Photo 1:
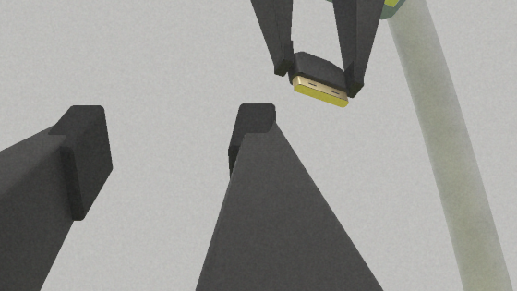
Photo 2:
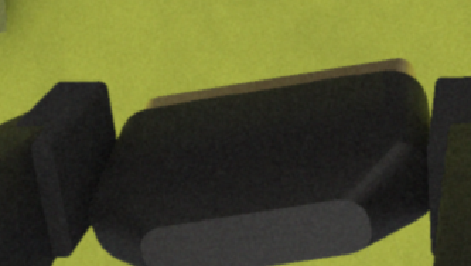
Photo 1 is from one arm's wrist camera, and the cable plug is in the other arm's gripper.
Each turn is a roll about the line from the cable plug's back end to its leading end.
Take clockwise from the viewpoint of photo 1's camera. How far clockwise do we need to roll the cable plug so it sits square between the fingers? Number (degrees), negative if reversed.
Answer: -7
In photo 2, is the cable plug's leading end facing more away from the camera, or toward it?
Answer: away
